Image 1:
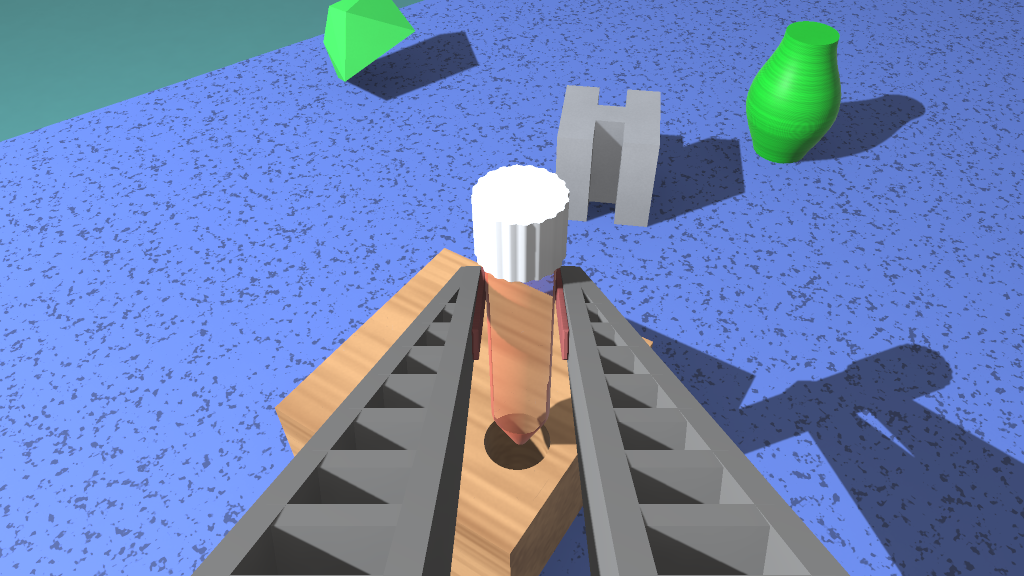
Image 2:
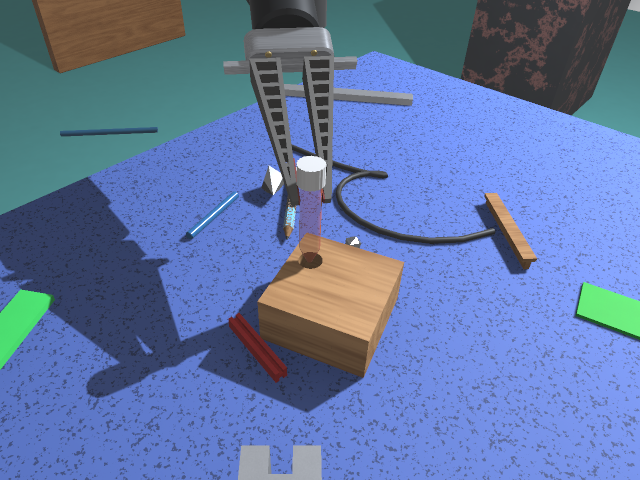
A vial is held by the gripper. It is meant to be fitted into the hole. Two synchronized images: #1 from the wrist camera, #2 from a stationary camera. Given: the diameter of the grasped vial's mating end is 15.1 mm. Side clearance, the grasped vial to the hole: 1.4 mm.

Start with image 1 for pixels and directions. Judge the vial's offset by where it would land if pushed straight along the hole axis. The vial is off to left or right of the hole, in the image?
Right
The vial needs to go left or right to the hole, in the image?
Left
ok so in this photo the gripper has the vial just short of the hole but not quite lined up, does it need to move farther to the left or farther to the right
farther to the left
